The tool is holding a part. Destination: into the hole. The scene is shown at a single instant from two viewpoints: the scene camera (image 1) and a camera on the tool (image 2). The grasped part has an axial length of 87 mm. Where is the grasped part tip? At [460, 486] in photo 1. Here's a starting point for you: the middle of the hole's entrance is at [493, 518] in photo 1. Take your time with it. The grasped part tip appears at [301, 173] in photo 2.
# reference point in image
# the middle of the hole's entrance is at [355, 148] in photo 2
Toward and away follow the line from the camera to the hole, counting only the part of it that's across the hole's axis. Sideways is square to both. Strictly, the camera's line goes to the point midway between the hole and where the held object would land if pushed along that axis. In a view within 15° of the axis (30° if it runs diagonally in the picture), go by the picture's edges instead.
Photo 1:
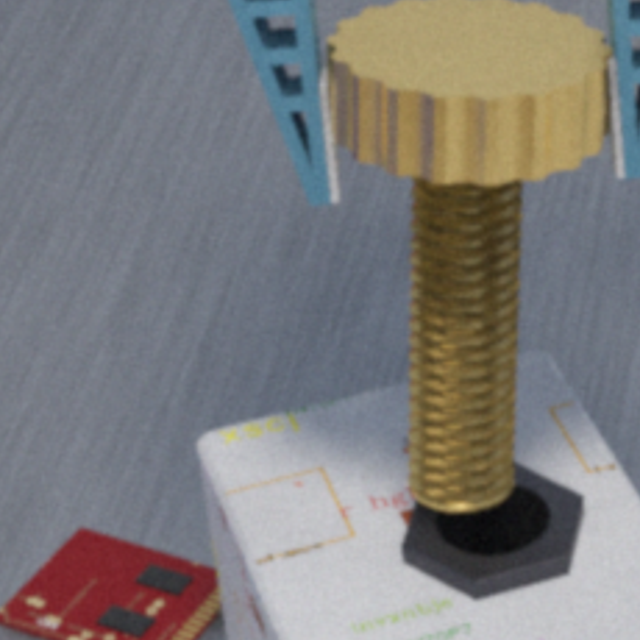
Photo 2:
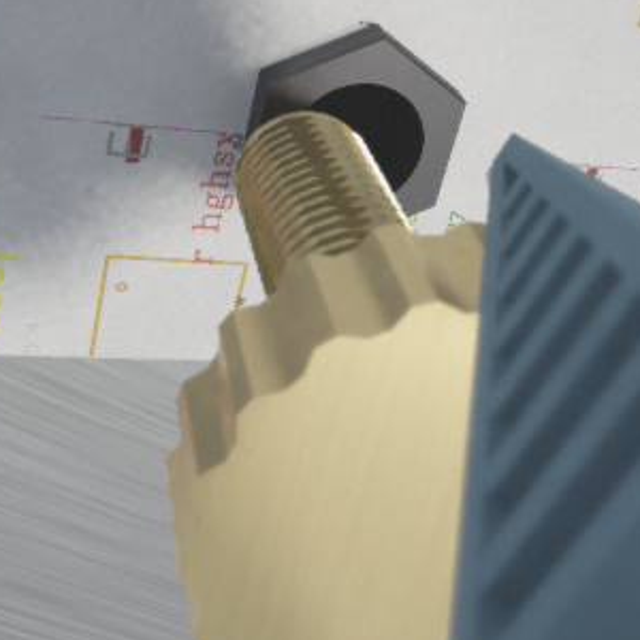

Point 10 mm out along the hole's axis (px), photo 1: [490, 475]
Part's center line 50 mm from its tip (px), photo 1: [466, 241]
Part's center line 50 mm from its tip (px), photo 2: [371, 340]
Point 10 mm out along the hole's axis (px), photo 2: [374, 183]
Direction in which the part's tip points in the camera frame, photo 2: [-0.19, -0.44, 0.88]
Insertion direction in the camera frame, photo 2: [-0.27, -0.56, 0.79]
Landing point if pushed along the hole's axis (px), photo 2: [297, 164]
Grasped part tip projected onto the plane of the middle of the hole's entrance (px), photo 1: [461, 497]

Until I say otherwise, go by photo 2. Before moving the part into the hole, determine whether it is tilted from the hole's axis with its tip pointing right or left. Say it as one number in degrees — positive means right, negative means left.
+1

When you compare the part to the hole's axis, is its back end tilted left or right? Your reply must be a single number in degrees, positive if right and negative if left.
-1

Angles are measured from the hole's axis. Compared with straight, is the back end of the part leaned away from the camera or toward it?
Toward the camera

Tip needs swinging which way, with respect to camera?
Toward the camera.

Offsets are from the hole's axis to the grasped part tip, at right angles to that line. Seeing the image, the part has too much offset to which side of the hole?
The left

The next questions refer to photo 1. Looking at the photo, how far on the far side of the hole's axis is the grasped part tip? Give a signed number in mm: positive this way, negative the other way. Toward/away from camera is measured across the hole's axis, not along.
+6.9

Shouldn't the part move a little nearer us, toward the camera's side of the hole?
Yes

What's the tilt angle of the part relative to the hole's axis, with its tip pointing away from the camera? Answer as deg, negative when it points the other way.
-8

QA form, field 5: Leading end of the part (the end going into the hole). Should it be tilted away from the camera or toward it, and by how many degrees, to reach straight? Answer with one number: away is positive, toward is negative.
8°
